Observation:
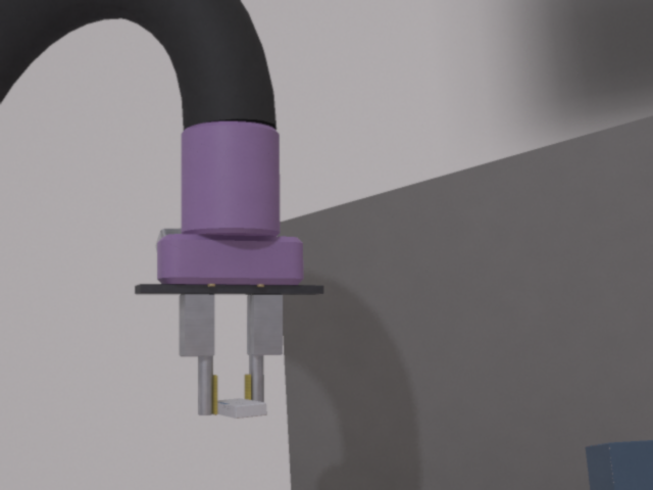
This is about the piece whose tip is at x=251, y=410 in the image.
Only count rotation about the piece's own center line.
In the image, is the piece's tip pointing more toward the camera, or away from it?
toward
